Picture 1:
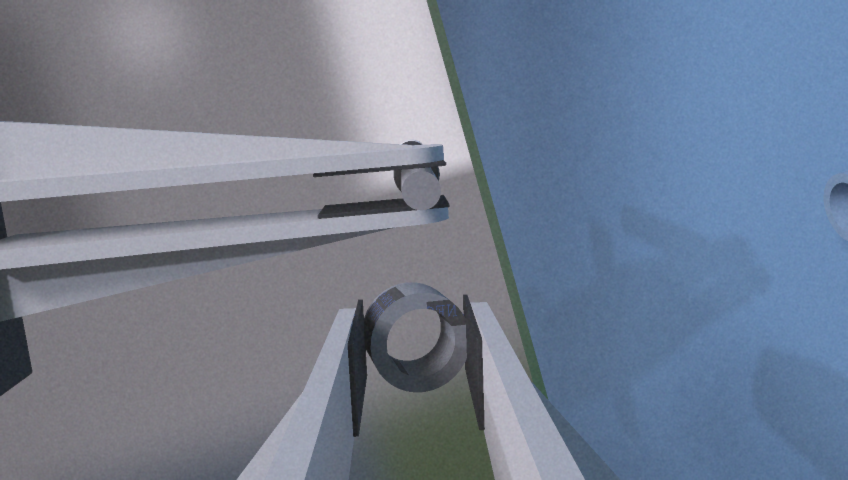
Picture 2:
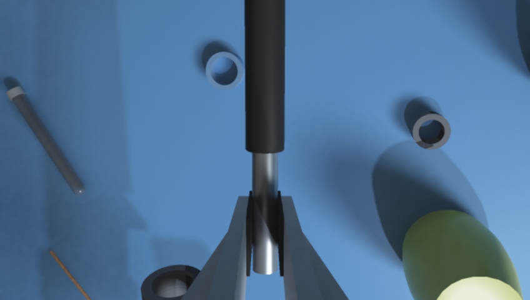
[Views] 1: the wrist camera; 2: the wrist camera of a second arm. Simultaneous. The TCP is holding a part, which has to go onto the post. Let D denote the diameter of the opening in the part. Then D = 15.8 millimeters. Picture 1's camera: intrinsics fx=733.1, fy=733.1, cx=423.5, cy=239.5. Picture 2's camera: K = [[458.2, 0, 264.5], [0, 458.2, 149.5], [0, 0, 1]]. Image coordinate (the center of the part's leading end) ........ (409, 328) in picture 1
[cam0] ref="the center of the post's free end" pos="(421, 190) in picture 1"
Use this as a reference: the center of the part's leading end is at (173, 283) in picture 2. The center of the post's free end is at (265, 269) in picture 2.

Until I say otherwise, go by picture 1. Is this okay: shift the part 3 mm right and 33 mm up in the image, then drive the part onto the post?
Not yet. Tilt the part's tail end 11° left and 2° down in the image, pivoting on its leading end. Then make that move, and guide it straight on.
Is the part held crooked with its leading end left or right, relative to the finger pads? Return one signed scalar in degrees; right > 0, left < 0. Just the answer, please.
-12
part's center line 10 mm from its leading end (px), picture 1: (418, 339)
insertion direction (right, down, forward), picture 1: [-0.03, -0.17, 0.98]
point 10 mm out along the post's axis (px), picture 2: (265, 294)
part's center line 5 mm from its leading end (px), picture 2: (174, 294)
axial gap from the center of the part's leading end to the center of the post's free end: 3 mm
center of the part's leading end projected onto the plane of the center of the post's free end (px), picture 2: (173, 275)
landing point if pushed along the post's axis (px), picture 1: (409, 325)
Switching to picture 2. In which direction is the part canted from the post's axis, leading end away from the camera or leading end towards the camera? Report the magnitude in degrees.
towards, 11°
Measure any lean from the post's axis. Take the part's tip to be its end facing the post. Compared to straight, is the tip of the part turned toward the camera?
Yes
